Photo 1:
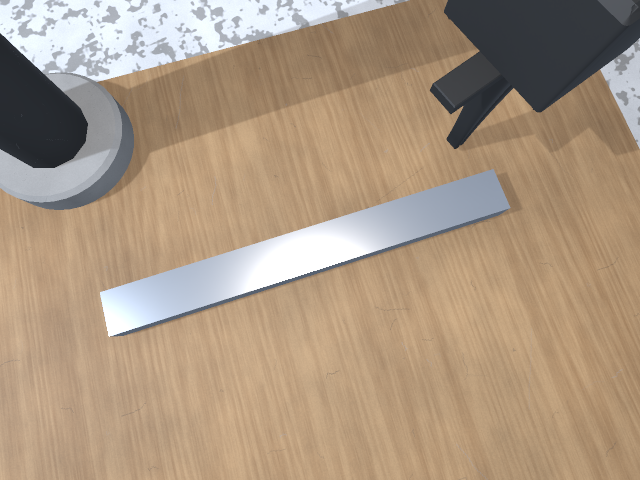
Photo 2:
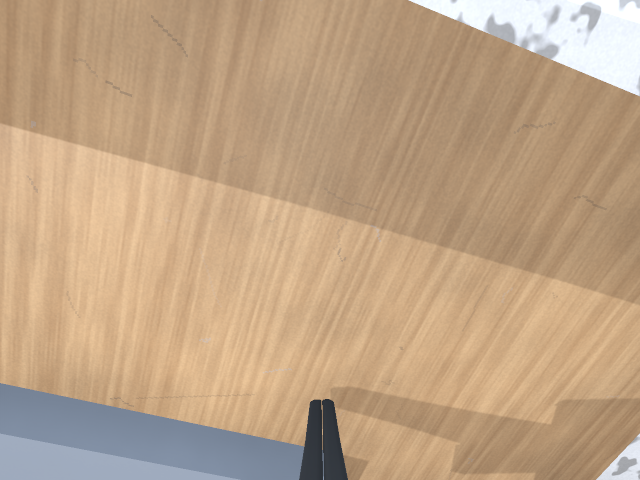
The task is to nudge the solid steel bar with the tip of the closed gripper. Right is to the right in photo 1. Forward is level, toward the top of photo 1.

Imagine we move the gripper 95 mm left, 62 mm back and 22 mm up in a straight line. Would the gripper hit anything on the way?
No
